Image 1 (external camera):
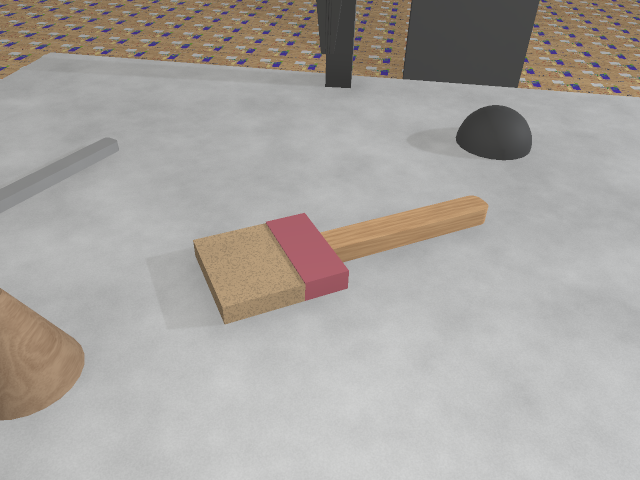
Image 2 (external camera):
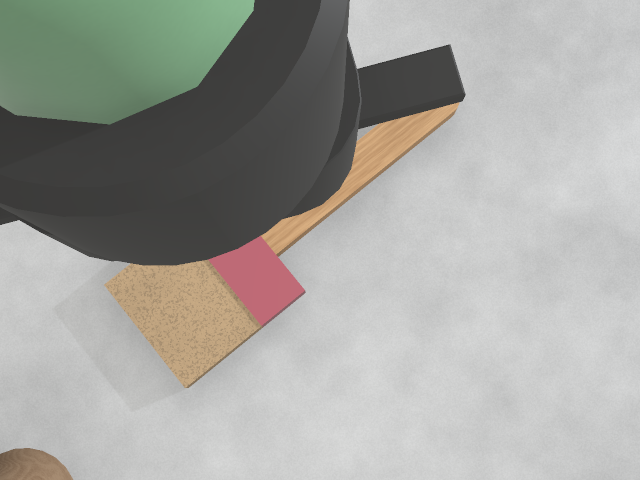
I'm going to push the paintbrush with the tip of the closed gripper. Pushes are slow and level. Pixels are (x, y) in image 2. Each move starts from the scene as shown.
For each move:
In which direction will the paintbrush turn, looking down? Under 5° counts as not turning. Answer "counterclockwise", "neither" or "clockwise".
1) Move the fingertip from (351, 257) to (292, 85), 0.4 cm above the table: counterclockwise
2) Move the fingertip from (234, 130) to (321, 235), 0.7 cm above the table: clockwise
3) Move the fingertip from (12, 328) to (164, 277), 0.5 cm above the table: neither
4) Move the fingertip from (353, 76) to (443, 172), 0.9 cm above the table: clockwise
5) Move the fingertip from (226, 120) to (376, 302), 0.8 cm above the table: clockwise
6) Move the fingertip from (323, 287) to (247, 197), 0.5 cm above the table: counterclockwise
